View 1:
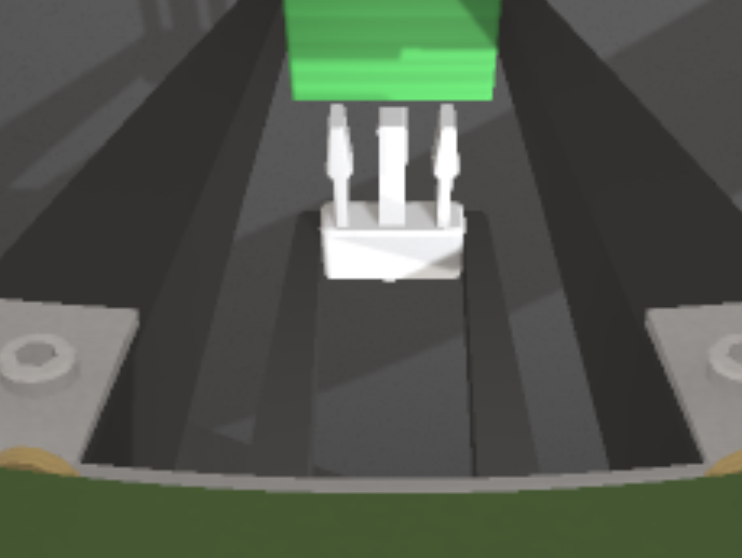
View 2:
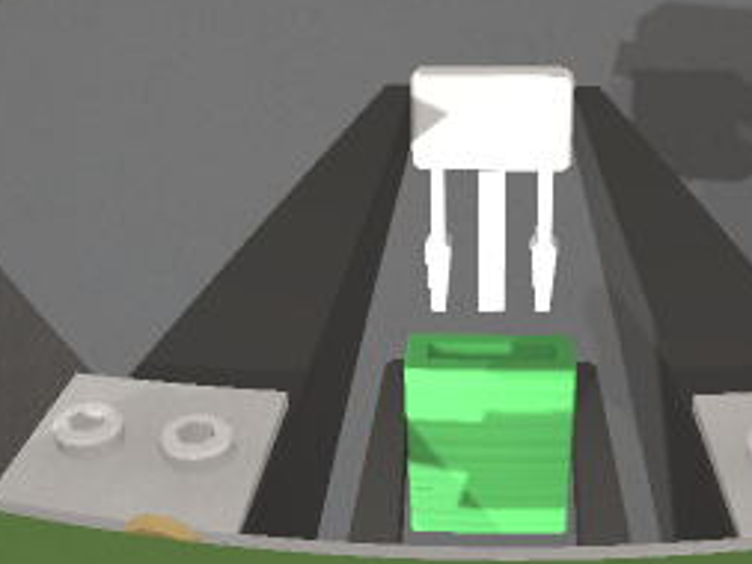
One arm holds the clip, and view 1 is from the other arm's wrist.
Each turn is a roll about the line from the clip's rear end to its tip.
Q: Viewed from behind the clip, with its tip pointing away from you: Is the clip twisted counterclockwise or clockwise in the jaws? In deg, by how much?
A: 0°

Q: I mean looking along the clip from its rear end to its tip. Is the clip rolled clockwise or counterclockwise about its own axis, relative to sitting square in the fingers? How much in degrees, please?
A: 0°

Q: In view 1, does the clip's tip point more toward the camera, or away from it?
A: toward
